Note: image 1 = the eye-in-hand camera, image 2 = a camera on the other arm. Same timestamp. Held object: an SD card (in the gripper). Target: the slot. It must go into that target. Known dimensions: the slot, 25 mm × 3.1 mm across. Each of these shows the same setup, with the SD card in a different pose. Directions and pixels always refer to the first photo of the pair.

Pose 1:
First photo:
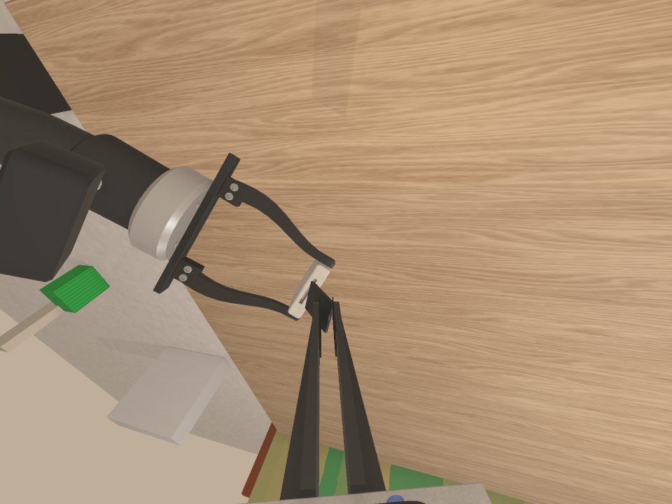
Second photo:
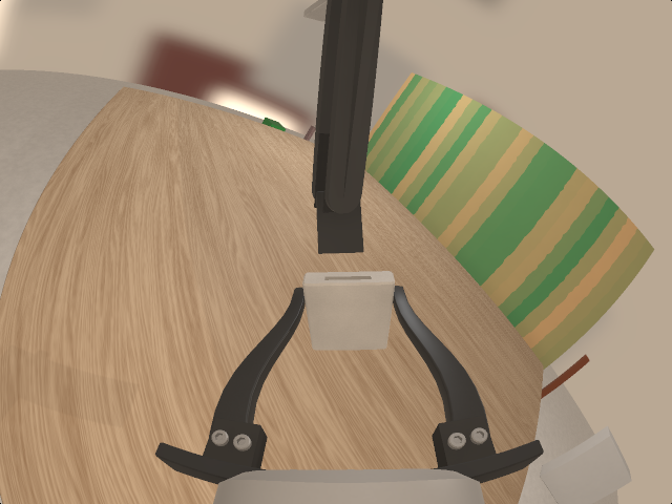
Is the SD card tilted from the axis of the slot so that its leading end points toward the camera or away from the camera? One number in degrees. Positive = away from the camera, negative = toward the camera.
-12.1

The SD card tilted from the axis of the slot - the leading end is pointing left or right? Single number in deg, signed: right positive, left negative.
-31.9

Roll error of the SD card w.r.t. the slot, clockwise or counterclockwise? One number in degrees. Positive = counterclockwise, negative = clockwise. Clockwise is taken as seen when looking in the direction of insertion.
+22.2

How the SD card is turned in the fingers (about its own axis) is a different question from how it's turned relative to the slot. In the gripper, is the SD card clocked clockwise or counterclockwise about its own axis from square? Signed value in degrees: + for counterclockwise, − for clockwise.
-16.8

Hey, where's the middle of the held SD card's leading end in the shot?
(308, 294)

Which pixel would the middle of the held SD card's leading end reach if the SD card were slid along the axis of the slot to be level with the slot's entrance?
(309, 288)

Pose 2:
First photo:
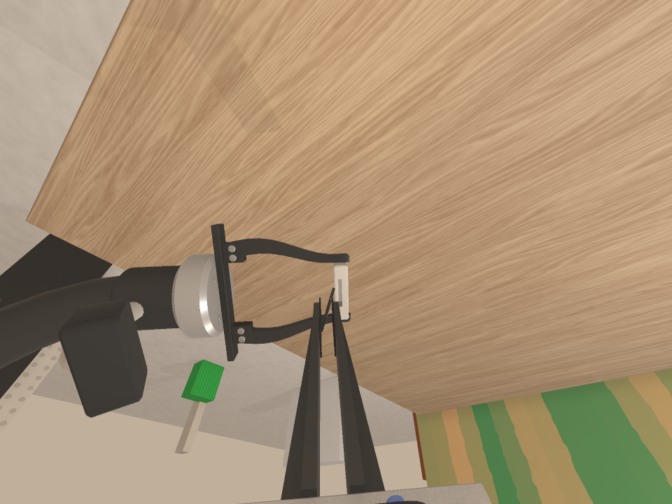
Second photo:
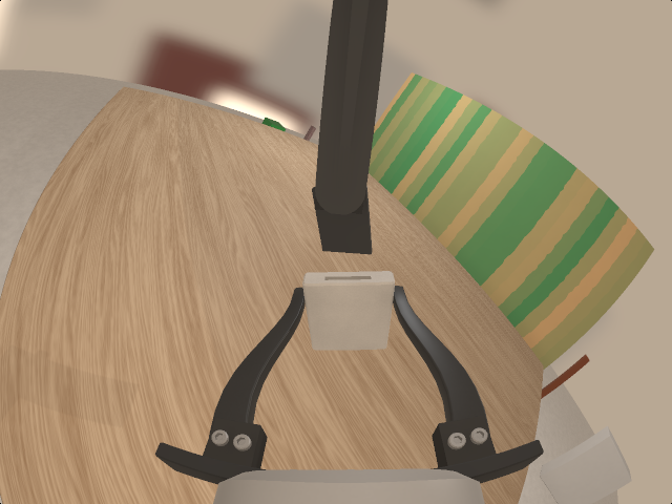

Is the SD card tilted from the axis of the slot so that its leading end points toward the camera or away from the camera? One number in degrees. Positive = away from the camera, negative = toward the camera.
+4.8

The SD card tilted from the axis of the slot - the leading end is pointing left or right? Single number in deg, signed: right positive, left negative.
+2.3

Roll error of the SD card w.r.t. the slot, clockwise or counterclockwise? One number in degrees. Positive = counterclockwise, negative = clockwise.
-17.2

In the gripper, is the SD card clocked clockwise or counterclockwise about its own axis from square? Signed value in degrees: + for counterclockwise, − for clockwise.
-17.7

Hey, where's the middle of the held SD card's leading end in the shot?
(329, 302)

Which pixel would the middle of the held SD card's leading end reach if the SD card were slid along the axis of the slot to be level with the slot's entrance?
(331, 293)
